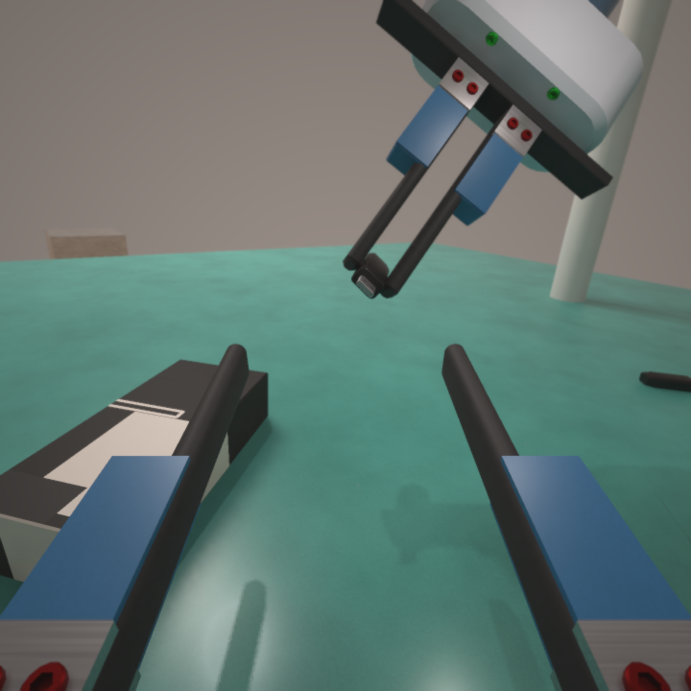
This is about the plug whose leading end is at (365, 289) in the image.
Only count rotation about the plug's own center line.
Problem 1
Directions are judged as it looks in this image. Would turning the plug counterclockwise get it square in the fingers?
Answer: yes
